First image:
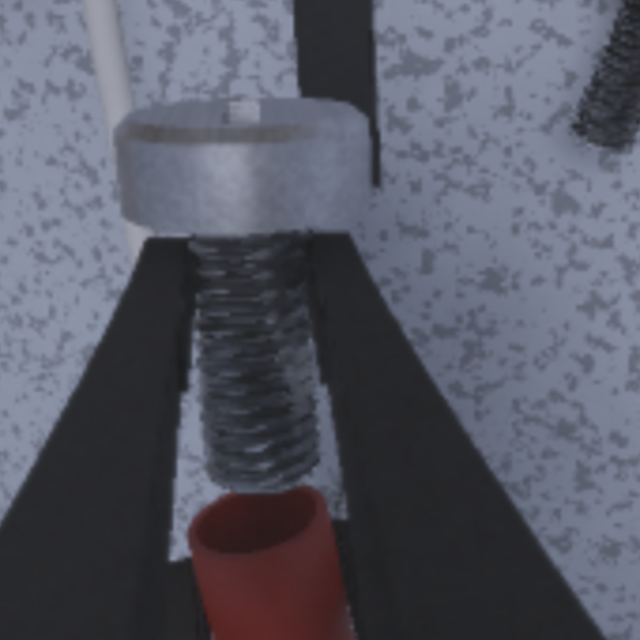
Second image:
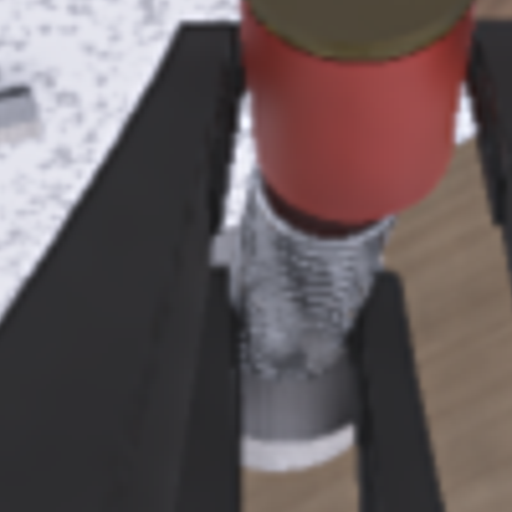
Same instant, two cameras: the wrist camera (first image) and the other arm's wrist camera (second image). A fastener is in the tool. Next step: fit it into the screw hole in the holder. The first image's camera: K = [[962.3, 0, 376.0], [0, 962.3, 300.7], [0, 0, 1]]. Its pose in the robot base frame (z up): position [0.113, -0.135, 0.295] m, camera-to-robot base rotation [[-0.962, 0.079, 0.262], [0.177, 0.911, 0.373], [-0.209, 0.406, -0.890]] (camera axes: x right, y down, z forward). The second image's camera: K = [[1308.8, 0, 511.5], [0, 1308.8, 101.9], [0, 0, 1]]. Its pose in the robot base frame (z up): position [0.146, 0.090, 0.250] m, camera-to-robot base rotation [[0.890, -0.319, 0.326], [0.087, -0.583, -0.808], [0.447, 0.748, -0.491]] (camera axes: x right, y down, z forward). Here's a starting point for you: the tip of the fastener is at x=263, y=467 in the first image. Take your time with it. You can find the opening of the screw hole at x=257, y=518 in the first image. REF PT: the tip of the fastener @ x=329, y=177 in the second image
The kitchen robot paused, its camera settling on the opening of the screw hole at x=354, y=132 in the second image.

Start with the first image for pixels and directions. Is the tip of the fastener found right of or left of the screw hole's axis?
Right
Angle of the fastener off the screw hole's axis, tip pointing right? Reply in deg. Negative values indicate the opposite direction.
-8
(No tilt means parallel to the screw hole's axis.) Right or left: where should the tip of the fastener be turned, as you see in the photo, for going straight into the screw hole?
right
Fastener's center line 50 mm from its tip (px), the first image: x=246, y=174
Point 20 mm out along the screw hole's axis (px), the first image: x=232, y=414
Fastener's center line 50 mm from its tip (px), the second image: x=283, y=336
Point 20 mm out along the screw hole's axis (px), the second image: x=352, y=208
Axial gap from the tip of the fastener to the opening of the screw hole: 0.96 cm
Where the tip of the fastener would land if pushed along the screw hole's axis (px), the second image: x=329, y=138
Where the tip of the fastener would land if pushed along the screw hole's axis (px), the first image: x=274, y=516
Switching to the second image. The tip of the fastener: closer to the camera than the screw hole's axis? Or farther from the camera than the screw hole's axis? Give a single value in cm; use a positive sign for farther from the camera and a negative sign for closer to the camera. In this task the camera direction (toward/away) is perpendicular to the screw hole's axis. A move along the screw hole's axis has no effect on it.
-0.10
